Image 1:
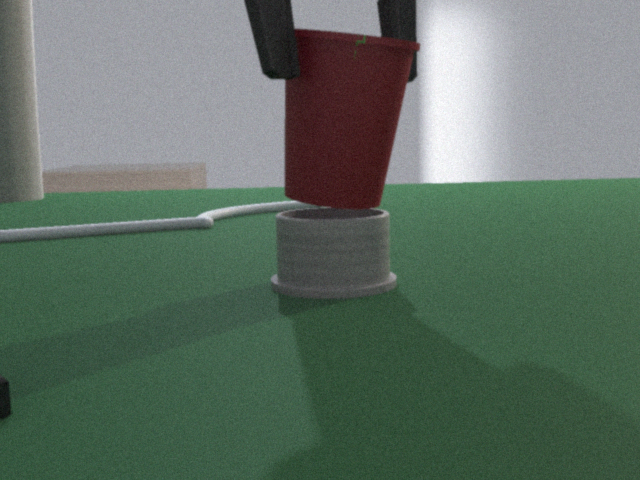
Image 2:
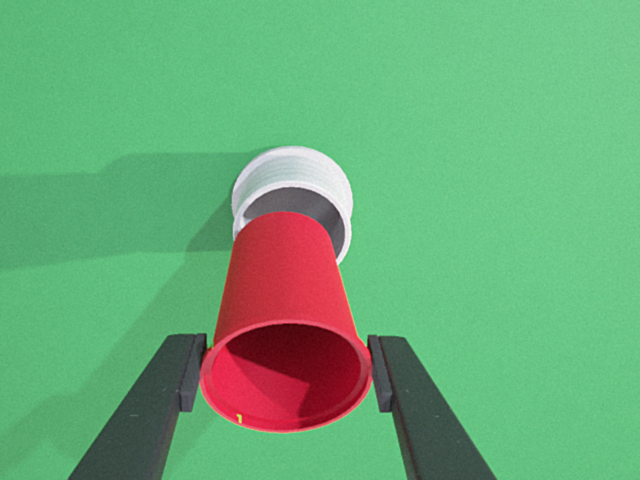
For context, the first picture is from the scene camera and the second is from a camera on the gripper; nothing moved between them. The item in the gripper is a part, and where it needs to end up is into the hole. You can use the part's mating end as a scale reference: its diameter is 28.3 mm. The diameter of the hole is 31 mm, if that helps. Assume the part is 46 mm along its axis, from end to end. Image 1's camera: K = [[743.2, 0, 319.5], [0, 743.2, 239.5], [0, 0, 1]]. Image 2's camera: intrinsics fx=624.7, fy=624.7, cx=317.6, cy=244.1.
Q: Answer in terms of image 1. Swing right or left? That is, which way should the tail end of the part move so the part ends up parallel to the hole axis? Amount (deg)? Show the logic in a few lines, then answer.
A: Tip at (332, 199)
30 mm back along its center line: (343, 95)
If it were straight, that would be at (330, 95)
The difference has a component of 13.5 px right
At about 3.49 px/mm, that's 13.5 / 3.49 = 3.9 mm
Its tail end leans asin(3.9 / 30) = 7° that way, so its tip points left
Answer: Left, 7°

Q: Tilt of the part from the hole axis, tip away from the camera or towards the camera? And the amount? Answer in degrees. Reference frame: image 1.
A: Away, 5°

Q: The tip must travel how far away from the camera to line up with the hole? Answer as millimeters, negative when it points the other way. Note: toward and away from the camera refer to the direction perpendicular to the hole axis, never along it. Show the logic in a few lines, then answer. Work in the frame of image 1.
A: Image 1: tip at (332, 199), hole at (332, 213)
Image 2: tip at (282, 252), hole at (292, 235)
Let g be the gap along the axis, d the offset away from image 1's camera, and s the offset to the right in image 1
s ≈ 0.1 mm
In image 1 it looks 4.2 mm out along the axis: 0.99 g + 0.11 d = 4.2
In image 2 it looks -2.7 mm across the axis (right is positive): 0.69 d + 0.72 s = -2.7
Solving: g = 4.7 mm, d = -4.0 mm
Answer: 4.0

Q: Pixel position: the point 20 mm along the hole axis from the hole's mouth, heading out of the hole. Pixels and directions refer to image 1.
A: (330, 146)

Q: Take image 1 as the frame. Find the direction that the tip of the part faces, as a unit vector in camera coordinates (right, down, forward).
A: [-0.11, 0.97, 0.23]

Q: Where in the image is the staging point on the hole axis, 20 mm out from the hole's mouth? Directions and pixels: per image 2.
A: (291, 272)

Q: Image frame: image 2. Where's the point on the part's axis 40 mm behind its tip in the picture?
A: (286, 359)

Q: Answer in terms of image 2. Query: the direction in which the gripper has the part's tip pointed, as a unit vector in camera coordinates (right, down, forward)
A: [-0.07, -0.62, 0.78]

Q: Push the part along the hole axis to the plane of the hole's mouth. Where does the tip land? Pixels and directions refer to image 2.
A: (282, 244)

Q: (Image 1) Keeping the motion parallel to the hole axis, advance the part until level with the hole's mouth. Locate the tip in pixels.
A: (332, 214)

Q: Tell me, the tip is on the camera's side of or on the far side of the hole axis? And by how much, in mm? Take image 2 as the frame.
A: Far side, 2.9 mm

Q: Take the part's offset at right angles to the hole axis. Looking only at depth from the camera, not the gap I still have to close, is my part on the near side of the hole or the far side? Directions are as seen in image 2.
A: It's on the far side.
